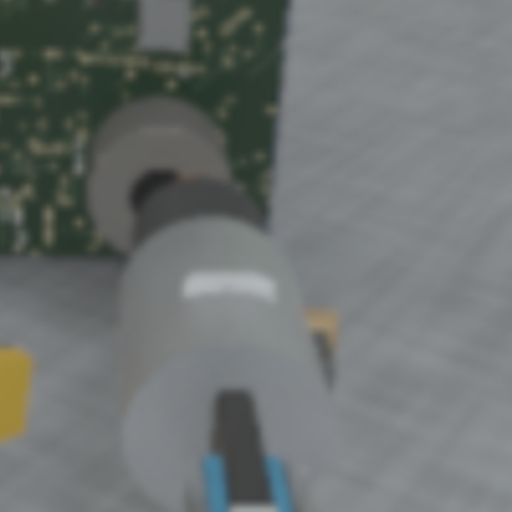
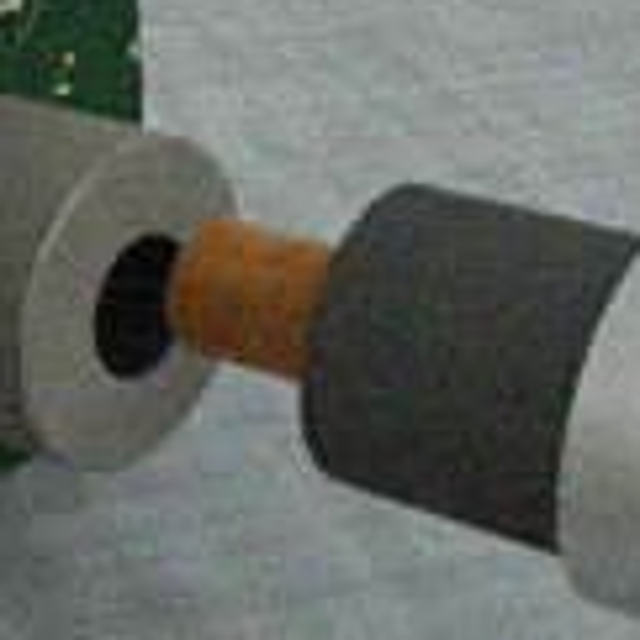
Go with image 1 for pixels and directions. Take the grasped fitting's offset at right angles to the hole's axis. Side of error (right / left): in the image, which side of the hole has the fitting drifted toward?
Right
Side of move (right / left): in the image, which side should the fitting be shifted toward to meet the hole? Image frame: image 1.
Left
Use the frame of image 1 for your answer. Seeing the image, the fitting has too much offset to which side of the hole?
The right
